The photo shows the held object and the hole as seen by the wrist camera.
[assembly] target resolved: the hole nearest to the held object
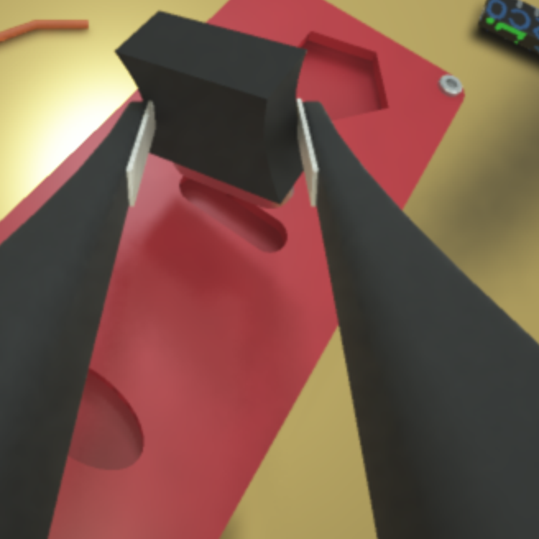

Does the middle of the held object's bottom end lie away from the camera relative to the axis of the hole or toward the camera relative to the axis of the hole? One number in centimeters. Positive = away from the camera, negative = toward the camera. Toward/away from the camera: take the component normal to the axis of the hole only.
-0.26

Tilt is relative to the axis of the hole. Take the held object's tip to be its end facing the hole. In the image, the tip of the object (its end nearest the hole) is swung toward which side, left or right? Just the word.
right

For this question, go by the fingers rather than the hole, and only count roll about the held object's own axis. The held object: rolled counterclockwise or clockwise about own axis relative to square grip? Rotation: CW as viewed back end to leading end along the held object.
clockwise

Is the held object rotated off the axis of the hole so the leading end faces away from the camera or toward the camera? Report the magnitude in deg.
toward, 5.9°

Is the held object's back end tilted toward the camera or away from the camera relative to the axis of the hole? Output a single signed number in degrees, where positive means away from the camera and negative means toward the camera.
5.9

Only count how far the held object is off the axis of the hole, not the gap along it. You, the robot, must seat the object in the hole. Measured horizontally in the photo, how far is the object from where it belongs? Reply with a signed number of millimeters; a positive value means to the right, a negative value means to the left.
-2.6 mm

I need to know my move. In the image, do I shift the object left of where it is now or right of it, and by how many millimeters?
Right of it, 2.6 mm
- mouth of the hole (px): x=232, y=210
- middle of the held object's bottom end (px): x=232, y=177
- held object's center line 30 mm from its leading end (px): x=211, y=68
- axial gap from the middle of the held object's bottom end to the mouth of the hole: 1.79 cm
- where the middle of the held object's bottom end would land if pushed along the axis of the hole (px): x=219, y=215
